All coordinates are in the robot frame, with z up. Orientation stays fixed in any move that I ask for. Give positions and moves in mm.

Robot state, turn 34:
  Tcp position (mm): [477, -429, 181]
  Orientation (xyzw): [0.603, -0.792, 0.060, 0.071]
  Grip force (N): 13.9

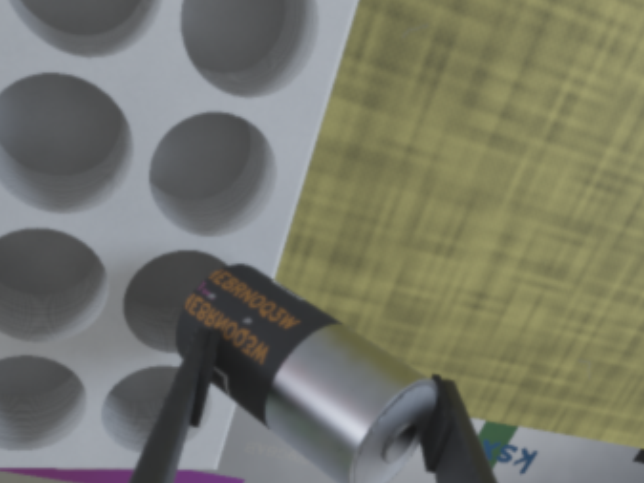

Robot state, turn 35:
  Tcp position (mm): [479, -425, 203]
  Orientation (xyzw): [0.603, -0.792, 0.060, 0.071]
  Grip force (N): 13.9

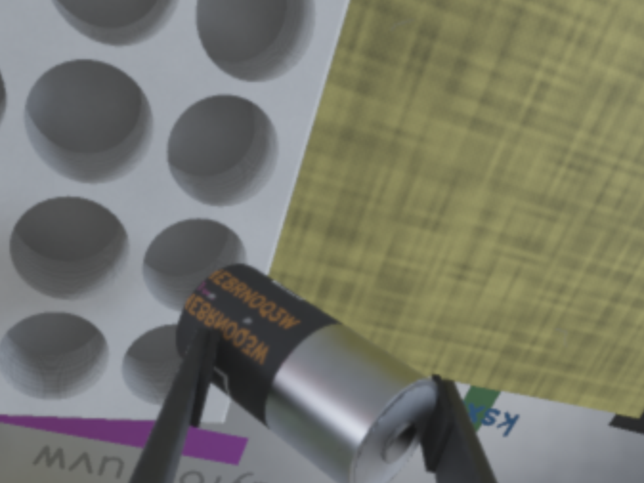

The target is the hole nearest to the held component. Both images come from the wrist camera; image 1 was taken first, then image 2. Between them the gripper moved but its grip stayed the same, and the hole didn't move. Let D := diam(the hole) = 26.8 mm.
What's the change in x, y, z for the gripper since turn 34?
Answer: [2, 4, 22]
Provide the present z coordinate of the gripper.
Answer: 203 mm
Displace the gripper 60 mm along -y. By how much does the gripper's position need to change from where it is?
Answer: [0, -60, 0]
